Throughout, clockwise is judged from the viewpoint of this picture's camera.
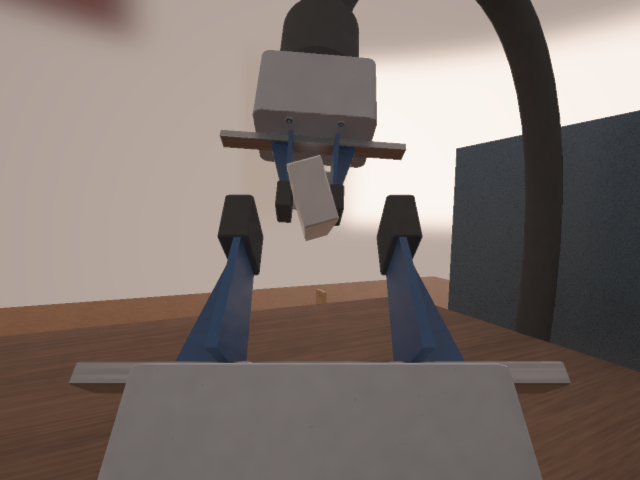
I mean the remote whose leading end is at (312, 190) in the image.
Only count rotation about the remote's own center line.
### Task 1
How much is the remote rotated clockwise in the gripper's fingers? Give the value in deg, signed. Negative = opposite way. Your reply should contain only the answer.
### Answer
-20
